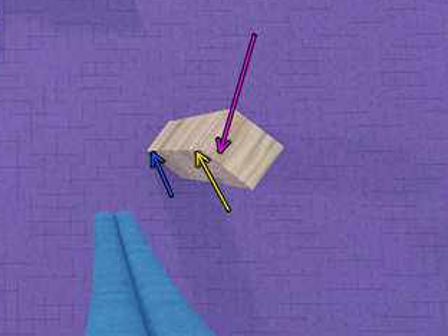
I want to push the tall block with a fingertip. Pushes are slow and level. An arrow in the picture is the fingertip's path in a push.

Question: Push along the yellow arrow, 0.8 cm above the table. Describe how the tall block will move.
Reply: It slides, and turns counterclockwise by about 20° (seen from above).
